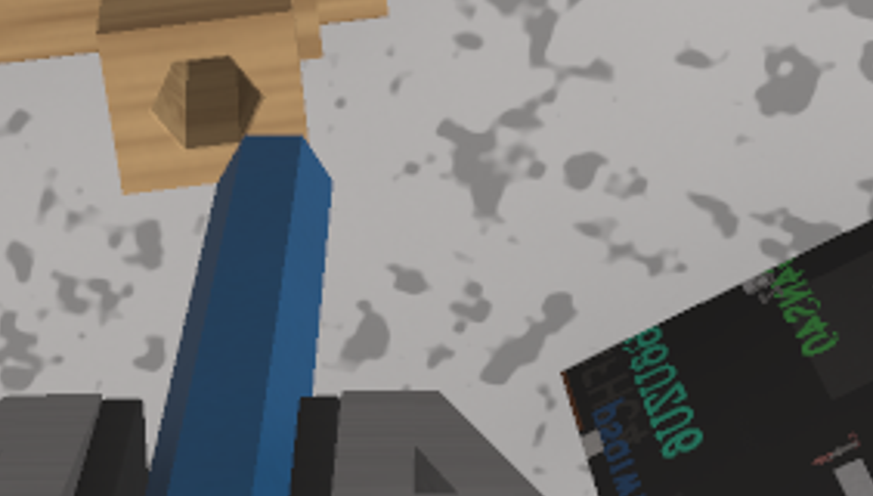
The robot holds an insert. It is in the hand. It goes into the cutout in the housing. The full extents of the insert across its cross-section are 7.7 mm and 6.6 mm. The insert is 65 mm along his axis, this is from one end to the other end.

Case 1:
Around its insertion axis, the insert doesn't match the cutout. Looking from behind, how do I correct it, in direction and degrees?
Counter-clockwise by 5°
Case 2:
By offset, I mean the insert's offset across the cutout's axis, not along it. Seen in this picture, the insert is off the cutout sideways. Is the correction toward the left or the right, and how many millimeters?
Toward the left, 4.5 mm
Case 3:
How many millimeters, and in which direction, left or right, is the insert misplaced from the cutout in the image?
4.5 mm, right
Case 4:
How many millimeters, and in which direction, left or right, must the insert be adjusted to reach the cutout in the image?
4.5 mm, left
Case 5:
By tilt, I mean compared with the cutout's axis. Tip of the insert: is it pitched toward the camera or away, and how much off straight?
Away, 4°
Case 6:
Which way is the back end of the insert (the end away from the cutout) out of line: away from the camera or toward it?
Toward it
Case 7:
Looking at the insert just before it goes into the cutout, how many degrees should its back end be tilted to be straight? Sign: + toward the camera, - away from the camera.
-4°
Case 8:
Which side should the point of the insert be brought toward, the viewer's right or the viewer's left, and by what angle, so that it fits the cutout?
The viewer's left, 6°
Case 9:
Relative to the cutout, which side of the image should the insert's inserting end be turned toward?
Left
